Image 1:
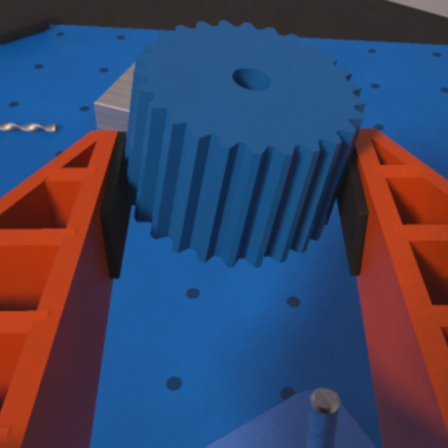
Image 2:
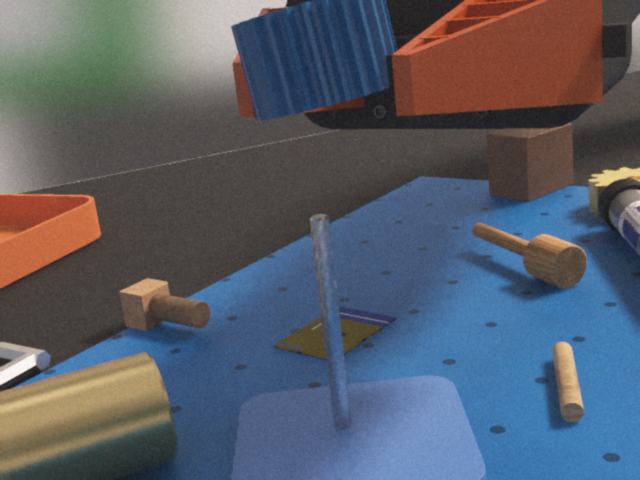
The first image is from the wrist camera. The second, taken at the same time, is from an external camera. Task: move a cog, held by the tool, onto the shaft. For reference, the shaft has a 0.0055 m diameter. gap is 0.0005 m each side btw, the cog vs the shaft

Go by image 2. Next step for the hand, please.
Swing the cog's back end 9° right and 6° towards the camera, pivoting on its bottom. Move the cog 0.0063 m left and 0.0245 m away from the camera. Then push it straight on.

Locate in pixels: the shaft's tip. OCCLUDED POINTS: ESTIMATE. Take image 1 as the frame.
(325, 398)

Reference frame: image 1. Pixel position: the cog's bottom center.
(227, 186)

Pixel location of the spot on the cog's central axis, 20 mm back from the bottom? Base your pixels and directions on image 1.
(248, 94)

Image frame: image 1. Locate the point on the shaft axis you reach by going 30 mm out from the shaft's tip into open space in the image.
(337, 289)

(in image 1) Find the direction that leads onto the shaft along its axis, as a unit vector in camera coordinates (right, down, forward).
[-0.01, 0.83, 0.56]

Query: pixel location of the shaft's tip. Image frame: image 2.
(319, 216)

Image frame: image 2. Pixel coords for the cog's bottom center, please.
(330, 100)

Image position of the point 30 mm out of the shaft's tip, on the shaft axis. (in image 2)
(307, 111)

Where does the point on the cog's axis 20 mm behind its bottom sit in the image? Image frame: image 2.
(309, 19)

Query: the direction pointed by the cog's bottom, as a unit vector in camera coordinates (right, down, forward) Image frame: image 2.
[0.26, 0.94, 0.21]

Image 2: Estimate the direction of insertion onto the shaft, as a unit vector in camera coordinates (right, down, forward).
[0.11, 0.95, 0.31]

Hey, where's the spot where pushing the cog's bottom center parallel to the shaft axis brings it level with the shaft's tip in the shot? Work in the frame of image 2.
(345, 240)

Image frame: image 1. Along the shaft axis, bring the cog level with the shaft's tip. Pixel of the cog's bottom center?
(229, 319)
